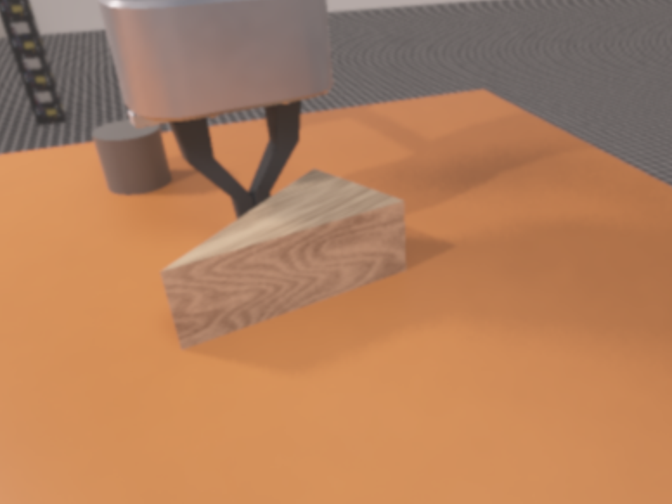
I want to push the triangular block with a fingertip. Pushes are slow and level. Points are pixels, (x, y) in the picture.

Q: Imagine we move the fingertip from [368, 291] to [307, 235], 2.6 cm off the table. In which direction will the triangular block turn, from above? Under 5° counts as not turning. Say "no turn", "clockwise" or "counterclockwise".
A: no turn
